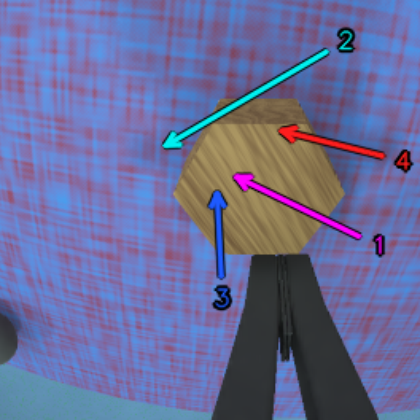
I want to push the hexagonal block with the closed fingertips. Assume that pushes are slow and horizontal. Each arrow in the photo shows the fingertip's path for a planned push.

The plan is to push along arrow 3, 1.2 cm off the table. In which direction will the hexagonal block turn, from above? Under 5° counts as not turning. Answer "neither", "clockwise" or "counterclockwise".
clockwise
